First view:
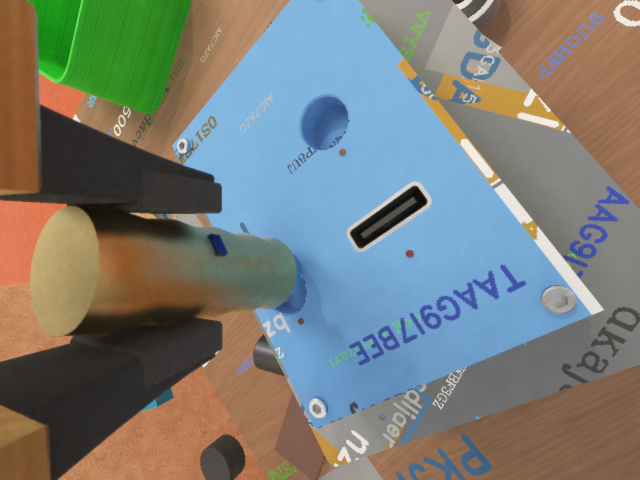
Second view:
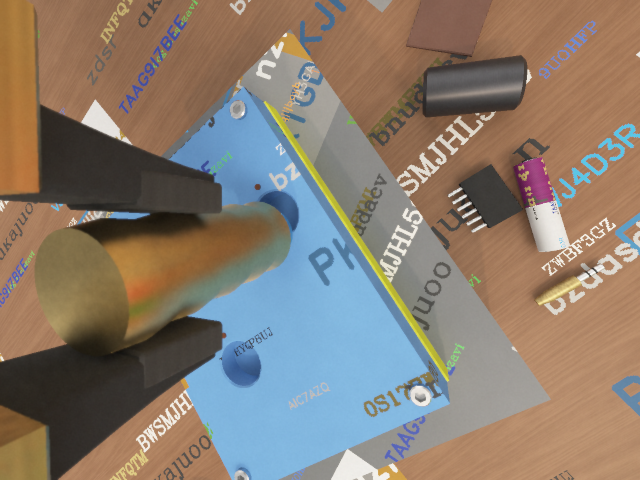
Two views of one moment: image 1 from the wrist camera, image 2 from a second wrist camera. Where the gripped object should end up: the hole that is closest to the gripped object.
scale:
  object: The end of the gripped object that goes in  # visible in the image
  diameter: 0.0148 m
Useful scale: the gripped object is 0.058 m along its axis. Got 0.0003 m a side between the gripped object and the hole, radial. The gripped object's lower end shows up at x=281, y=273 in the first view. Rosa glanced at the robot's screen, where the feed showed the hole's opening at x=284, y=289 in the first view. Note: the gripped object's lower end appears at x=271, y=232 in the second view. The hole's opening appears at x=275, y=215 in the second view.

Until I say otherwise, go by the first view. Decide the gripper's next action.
Swing the gripped object's tail end 7 degrees toward the bottom of the picture and 3 degrees away from the viewer, pivoting on its leading end. Shift the gripped object 5 mm toward the bottom of the picture and 2 mm away from the viewer. Then guide it straight in.
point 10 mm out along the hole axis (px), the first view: x=264, y=295
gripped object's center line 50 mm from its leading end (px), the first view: x=116, y=270
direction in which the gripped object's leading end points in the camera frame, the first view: [0.45, 0.10, 0.89]
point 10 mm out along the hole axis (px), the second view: x=259, y=213
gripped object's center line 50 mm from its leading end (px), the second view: x=128, y=278
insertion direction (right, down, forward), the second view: [0.32, -0.04, 0.95]
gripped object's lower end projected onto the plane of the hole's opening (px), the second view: x=274, y=232
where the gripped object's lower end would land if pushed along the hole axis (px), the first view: x=285, y=272
